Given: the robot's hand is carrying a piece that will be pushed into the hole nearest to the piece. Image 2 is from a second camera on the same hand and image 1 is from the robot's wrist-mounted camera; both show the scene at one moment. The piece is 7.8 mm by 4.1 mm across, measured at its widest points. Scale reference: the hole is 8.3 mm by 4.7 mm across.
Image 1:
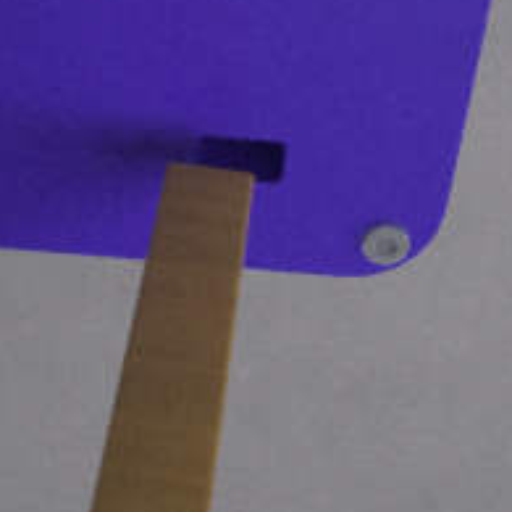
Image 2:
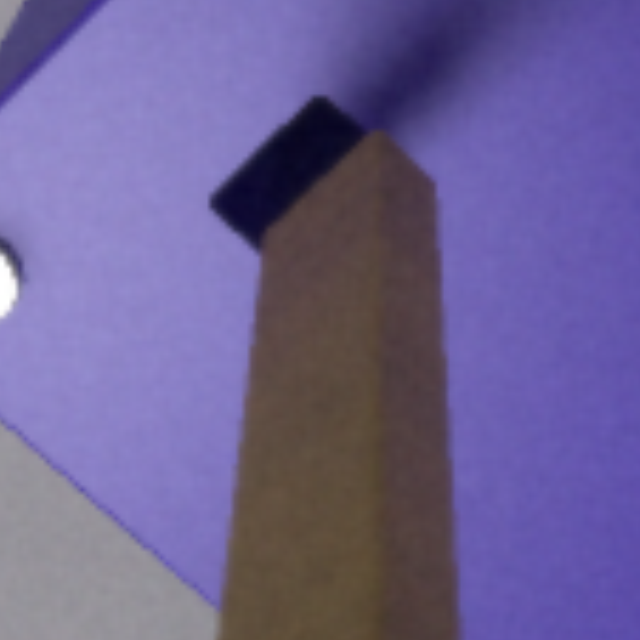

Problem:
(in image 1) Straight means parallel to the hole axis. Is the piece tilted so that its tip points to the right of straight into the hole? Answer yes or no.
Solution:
yes
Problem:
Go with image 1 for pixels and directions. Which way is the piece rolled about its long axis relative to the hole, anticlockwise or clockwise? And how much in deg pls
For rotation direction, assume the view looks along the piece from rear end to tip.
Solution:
Clockwise, 1°
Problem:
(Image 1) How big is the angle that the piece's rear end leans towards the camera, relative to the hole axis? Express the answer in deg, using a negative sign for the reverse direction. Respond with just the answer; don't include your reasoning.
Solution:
1
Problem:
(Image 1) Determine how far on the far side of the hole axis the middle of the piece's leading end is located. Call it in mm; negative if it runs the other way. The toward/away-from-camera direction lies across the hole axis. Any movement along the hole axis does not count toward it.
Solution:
-1.7
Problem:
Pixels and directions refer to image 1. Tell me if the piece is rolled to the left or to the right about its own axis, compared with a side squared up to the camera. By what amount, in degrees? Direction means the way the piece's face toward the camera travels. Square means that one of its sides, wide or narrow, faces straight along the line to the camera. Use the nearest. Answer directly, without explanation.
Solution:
Left, 2°
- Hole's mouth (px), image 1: [240, 159]
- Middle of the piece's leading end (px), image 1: [208, 187]
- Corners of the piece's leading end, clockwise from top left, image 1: [167, 161], [254, 174], [248, 212], [163, 200]
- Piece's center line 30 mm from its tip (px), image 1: [168, 415]
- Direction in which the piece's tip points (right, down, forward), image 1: [0.11, -0.63, 0.77]
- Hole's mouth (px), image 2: [295, 178]
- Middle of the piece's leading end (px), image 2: [350, 212]
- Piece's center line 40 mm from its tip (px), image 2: [336, 592]
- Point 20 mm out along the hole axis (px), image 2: [257, 343]
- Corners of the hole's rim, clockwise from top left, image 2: [202, 202], [319, 89], [389, 154], [271, 265]
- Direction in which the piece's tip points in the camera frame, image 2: [-0.03, -0.22, 0.98]
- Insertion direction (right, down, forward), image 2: [0.03, -0.26, 0.96]
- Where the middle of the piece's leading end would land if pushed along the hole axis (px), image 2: [359, 158]
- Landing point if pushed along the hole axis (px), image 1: [210, 143]
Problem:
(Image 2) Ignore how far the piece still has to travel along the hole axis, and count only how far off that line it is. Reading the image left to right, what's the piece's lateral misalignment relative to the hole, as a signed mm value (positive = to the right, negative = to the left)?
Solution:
+2.9 mm
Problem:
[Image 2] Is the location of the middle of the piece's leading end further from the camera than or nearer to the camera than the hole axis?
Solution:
Nearer
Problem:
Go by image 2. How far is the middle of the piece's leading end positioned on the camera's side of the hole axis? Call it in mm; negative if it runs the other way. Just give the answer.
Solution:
1.7
